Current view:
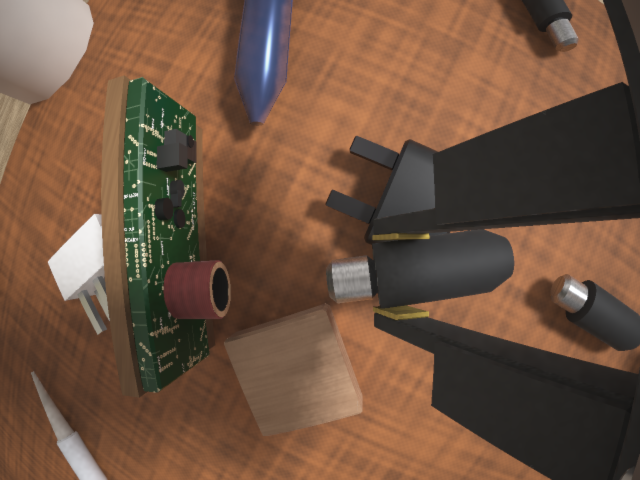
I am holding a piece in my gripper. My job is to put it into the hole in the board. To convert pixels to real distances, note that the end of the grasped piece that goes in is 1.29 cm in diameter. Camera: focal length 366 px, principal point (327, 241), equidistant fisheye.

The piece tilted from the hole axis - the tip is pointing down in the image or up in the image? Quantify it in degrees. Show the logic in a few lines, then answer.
Tip at (328, 282)
50 mm back along its center line: (493, 259)
If it were straight, that would be at (493, 269)
The difference has a component of 10.5 px up in the image
At about 3.33 px/mm, that's 10.5 / 3.33 = 3.2 mm
Its rear end leans asin(3.2 / 50) = 4° that way, so its tip points down in the image
=> 4° down
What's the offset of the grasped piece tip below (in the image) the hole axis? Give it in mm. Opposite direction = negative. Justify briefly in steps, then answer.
Tip at (328, 282), hole at (220, 289)
Gap along the axis ≈ 32.3 mm
Pushed straight in, it lands at (224, 287)
Its miss has a component of 1.9 px up in the image
Scale that way ≈ 3.27 px/mm
Offset = 1.9 / 3.27 = 0.6 mm
=> -0.6
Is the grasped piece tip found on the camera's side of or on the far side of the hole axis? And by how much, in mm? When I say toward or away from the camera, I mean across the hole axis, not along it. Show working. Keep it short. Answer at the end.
Tip at (328, 282), hole at (220, 289)
Gap along the axis ≈ 32.3 mm
Pushed straight in, it lands at (224, 287)
Its miss has a component of 4.0 px away from the camera
Scale that way ≈ 1.21 px/mm
Offset = 4.0 / 1.21 = 3.3 mm
=> 3.3 mm to the far side
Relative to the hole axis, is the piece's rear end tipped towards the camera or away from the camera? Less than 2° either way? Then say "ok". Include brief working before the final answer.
Tip at (328, 282)
50 mm back along its center line: (493, 259)
If it were straight, that would be at (493, 269)
The difference has a component of 0.6 px towards the camera
At about 1.13 px/mm, that's 0.6 / 1.13 = 0.5 mm
Its rear end leans asin(0.5 / 50) = 1° that way, so its tip points away from the camera
=> ok
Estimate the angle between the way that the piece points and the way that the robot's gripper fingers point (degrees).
67
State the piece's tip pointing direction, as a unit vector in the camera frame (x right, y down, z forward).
[-0.99, 0.13, 0.09]
